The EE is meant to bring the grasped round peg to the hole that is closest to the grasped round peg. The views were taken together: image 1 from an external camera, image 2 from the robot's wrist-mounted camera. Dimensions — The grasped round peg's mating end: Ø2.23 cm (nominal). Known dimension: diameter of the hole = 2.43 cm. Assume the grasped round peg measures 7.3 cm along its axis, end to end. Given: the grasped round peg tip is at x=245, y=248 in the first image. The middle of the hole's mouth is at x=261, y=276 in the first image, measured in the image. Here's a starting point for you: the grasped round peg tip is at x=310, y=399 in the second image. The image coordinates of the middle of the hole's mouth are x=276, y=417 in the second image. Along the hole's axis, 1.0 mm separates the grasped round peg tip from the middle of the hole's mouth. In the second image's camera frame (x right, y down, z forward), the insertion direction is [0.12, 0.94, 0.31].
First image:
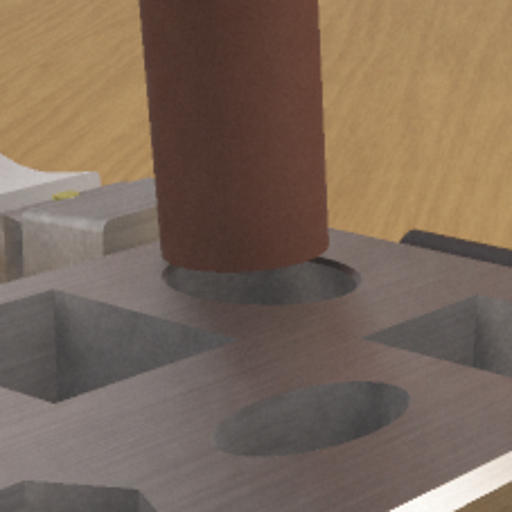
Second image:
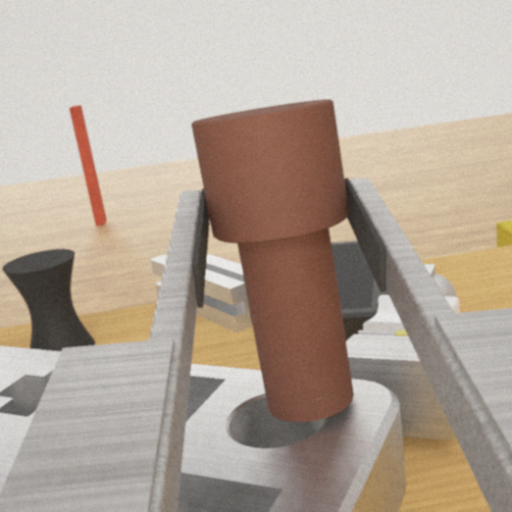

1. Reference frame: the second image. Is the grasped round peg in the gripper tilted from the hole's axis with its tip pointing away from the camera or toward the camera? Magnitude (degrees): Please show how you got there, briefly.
Tip at x=310, y=399
50 mm back along its center line: x=278, y=209
If it were straight, that would be at x=285, y=212
The difference has a component of 4.0 px away from the camera
At about 1.11 px/mm, that's 4.0 / 1.11 = 3.6 mm
Its top leans asin(3.6 / 50) = 4° that way, so its tip points toward the camera
=> Toward, 4 deg
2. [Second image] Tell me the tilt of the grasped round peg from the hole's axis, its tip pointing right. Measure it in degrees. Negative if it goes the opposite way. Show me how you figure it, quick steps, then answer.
Tip at x=310, y=399
50 mm back along its center line: x=278, y=209
If it were straight, that would be at x=285, y=212
The difference has a component of 6.1 px left
At about 4.25 px/mm, that's 6.1 / 4.25 = 1.4 mm
Its top leans asin(1.4 / 50) = 2° that way, so its tip points right
=> +2
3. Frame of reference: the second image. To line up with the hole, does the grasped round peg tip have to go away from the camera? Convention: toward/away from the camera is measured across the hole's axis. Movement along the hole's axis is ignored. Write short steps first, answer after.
The second image: tip at x=310, y=399, hole at x=276, y=417
The first image: tip at x=245, y=248, hole at x=261, y=276
Let g be the gap along the axis, d the offset away from the second image's camera, and s the offset to the right in the second image
s ≈ 9.2 mm
In the second image it looks 2.9 mm out along the axis: 0.85 g + 0.53 d - 0.02 s = 2.9
In the first image it looks -2.3 mm across the axis (right is positive): -0.98 d + 0.2 s = -2.3
Solving: g = 1.0 mm, d = 4.2 mm
=> No
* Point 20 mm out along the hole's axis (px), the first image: x=264, y=116
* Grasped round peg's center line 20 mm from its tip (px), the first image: x=234, y=93
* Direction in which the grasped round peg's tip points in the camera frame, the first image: [0.05, 0.88, 0.48]
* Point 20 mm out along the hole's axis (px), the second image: x=265, y=345
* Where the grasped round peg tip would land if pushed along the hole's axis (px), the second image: x=311, y=402
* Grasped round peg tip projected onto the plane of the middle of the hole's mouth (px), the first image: x=244, y=255
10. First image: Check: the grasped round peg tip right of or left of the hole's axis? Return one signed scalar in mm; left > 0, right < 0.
+2.2
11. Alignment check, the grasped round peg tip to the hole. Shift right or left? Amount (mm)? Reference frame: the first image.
Right, 2.2 mm
